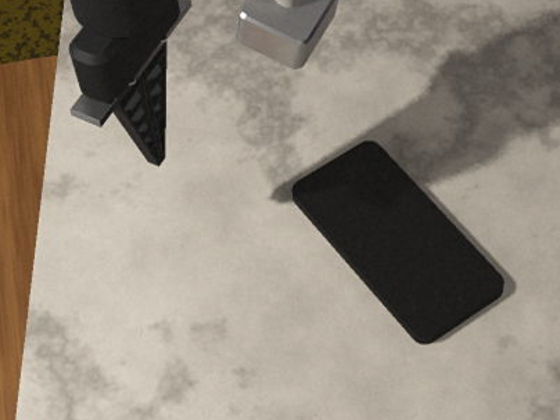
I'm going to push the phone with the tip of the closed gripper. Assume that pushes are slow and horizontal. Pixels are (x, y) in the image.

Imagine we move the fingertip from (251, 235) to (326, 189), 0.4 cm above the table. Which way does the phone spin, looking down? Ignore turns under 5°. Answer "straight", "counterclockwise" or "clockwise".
clockwise
